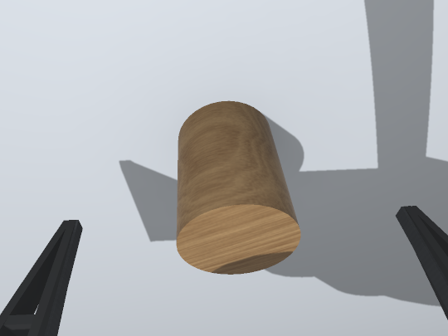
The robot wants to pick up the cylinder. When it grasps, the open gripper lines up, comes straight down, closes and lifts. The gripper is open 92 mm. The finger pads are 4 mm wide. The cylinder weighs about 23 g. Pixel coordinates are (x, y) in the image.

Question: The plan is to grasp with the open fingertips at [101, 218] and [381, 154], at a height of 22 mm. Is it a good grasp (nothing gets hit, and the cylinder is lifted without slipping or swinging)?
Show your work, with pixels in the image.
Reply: Way in: clear.
The fingers overlap it by 22 mm from their tips.
Width at the pads: 32 mm
Once gripped, the pads press on it head-on.
Weight: about 23 g
Center of mass: [230, 185], 2 mm horizontally from the middle of where it's gripped
The pads can hold that.
Answer: Yes.
